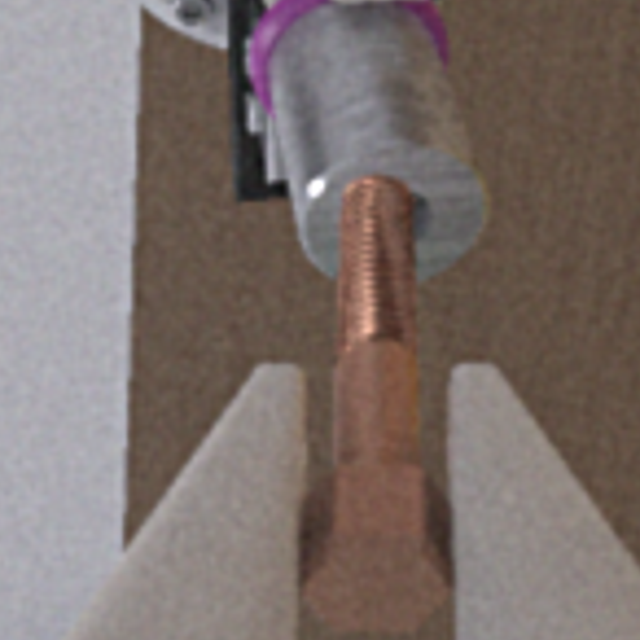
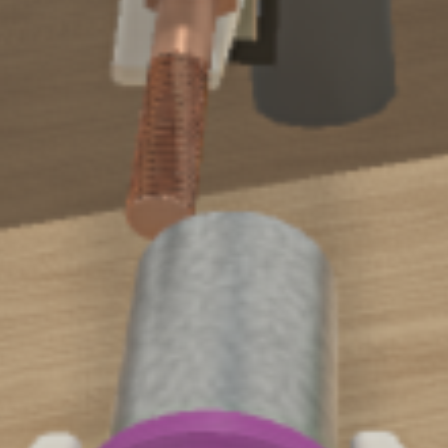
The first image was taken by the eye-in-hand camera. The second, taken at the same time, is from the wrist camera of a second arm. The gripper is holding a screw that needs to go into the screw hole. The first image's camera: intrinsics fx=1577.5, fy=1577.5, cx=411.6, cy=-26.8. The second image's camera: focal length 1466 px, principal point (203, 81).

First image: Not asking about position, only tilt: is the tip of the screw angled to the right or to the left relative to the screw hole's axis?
right

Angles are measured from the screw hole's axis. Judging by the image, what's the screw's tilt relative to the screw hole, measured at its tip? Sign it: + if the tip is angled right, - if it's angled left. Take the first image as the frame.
10°

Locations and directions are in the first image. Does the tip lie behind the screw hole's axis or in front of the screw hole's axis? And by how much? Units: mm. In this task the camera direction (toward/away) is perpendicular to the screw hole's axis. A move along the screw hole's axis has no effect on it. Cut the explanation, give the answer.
7.2 mm in front

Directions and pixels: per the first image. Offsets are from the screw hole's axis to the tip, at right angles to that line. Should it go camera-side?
No.
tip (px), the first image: (377, 200)
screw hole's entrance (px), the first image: (395, 219)
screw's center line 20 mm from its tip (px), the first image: (376, 390)
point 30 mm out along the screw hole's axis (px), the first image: (475, 501)
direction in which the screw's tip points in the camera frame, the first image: [-0.02, -0.54, 0.84]
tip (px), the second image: (159, 220)
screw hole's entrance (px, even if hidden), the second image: (235, 287)
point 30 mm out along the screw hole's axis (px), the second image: (251, 86)
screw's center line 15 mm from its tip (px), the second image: (175, 96)
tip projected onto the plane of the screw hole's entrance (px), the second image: (153, 258)
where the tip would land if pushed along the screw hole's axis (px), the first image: (367, 161)

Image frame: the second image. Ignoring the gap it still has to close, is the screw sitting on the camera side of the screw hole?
Yes

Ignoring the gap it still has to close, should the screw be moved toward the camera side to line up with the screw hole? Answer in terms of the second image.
No
